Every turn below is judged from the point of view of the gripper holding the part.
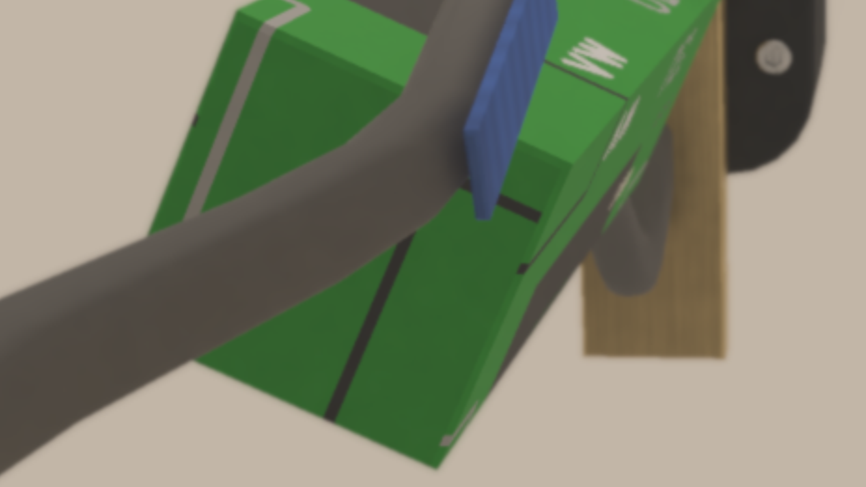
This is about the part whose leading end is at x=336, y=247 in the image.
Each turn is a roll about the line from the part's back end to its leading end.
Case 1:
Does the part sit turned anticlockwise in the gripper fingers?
yes
